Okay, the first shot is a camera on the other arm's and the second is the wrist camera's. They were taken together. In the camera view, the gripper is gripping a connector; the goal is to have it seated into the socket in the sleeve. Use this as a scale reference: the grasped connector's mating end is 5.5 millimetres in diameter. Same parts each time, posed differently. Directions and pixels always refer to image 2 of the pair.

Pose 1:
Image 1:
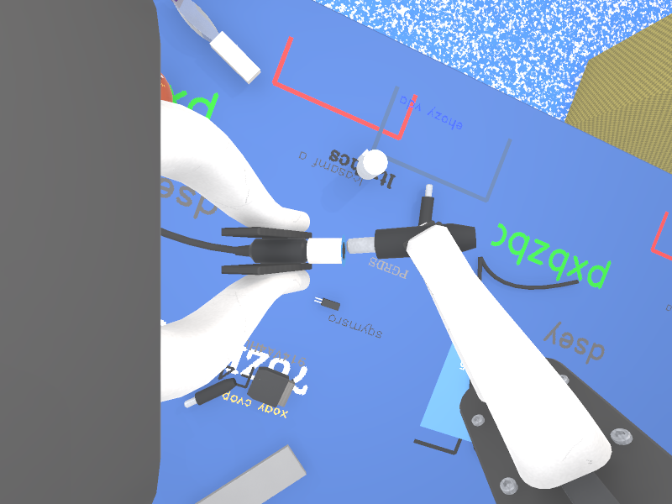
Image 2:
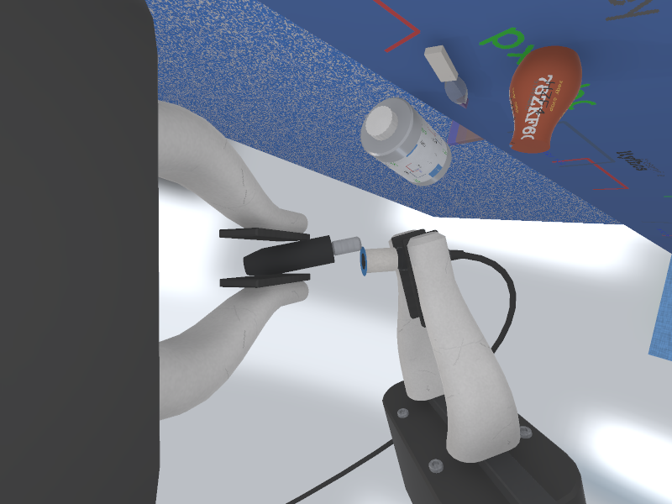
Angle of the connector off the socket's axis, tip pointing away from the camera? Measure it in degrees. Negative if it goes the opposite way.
-4.6
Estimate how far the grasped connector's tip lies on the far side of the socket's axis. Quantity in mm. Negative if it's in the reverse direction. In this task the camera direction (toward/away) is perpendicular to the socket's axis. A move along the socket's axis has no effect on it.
0.9
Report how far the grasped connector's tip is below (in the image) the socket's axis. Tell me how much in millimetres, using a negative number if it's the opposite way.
-6.8
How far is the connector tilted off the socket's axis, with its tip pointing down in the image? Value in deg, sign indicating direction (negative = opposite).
-7.6

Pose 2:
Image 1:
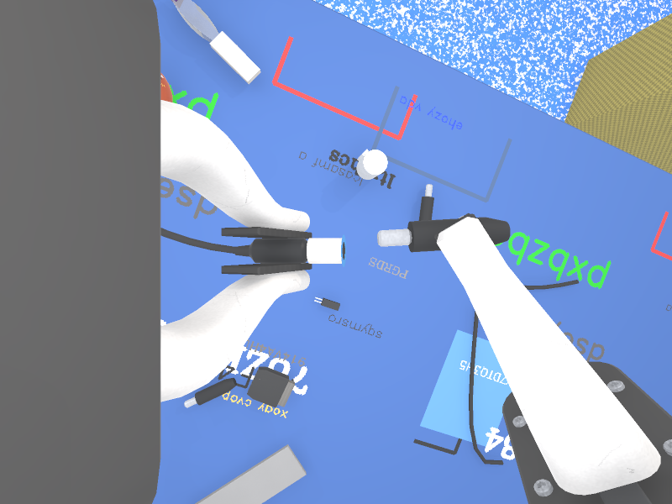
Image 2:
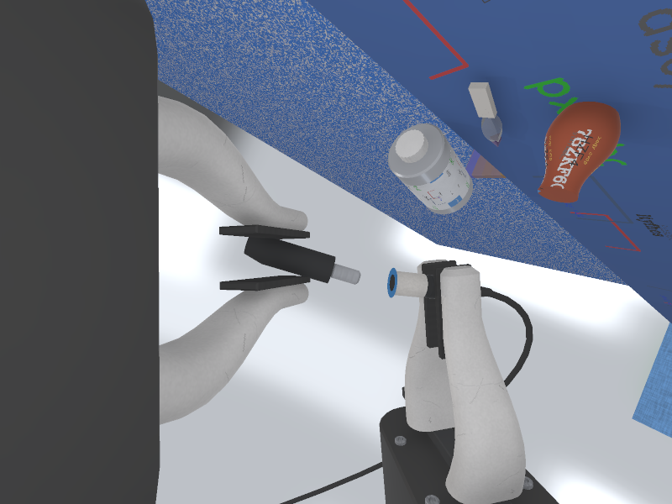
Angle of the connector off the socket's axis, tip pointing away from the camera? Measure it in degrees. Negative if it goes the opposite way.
-1.8
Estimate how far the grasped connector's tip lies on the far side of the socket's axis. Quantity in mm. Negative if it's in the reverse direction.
4.1
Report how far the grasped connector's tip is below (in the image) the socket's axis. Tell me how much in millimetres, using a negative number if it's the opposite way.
-0.4
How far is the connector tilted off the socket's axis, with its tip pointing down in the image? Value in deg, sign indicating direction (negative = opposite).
10.7

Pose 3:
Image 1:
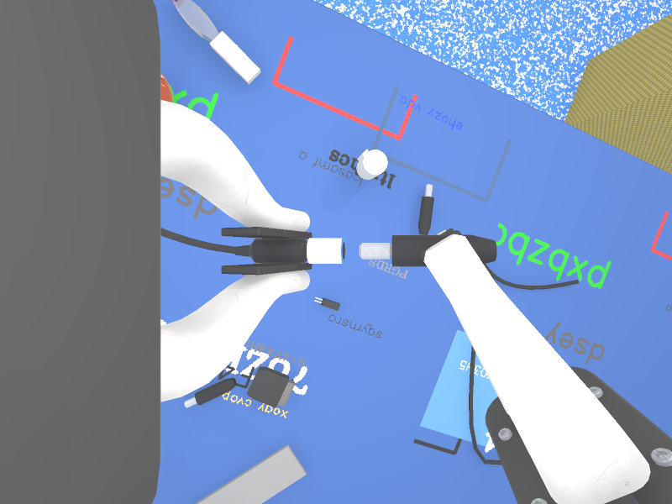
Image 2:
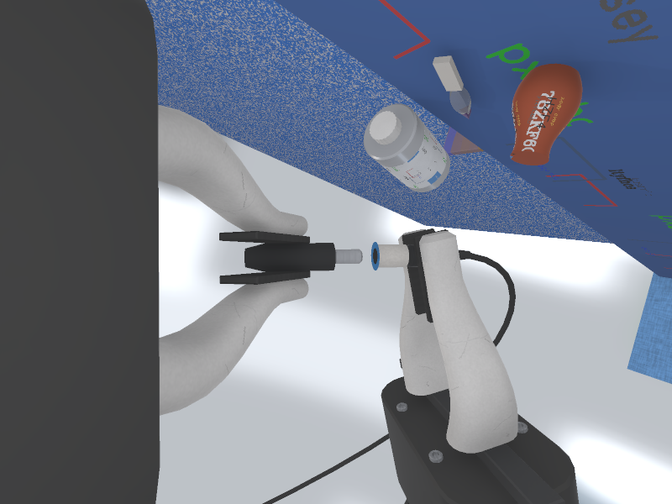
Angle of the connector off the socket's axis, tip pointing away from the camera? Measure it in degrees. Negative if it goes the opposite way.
0.0
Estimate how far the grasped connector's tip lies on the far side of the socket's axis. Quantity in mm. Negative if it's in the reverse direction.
0.0
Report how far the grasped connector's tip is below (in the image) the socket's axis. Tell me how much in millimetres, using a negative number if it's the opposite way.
0.0
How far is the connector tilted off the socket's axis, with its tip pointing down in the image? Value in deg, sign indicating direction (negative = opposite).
0.0

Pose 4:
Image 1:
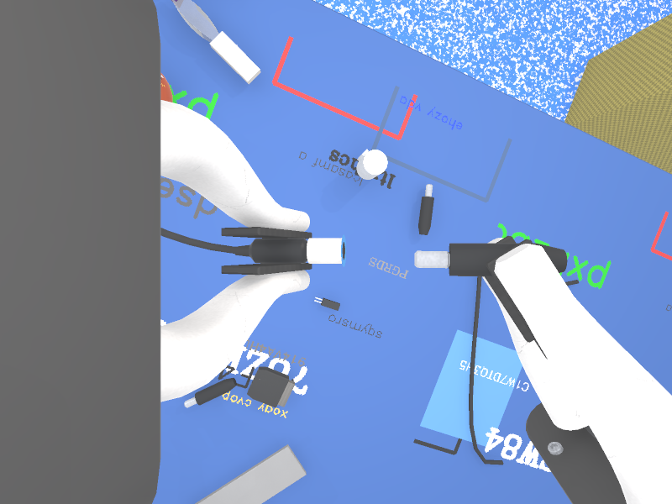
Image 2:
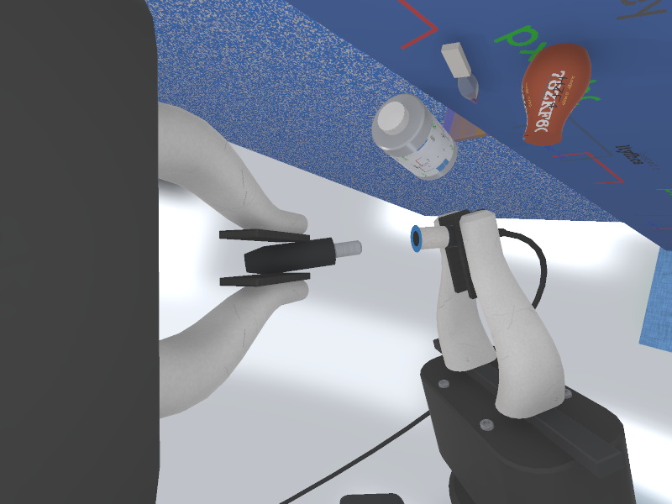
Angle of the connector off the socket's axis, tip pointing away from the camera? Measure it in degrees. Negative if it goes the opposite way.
-0.1
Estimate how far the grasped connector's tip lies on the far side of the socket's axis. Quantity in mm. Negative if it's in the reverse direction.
-2.6
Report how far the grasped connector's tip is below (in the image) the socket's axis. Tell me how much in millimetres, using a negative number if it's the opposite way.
1.7
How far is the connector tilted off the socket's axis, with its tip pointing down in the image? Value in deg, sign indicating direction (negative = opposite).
-3.7

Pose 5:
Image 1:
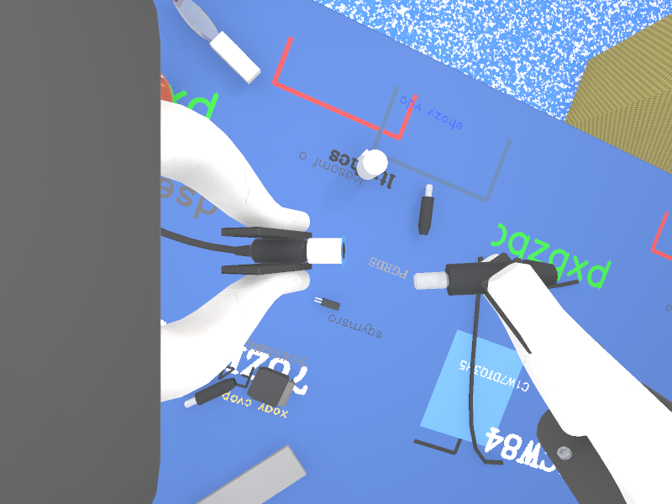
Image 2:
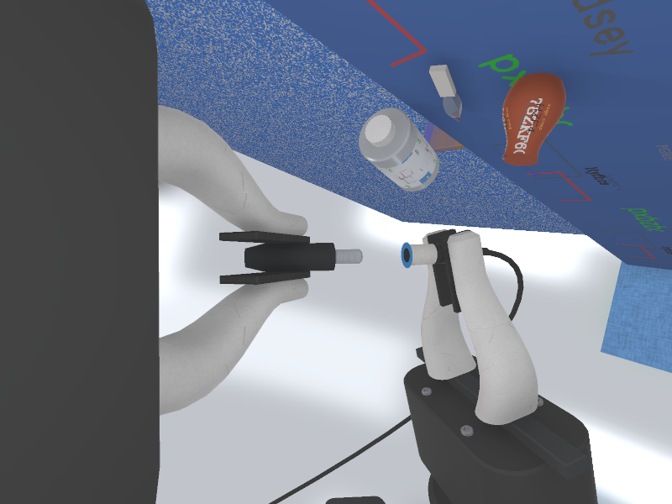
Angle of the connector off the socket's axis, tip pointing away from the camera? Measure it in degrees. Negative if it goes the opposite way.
-3.5
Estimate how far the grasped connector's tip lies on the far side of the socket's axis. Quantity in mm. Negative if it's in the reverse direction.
-10.4
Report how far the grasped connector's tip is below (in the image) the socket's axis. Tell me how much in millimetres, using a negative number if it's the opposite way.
-0.4
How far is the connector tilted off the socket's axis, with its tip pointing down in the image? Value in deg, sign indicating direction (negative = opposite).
1.9
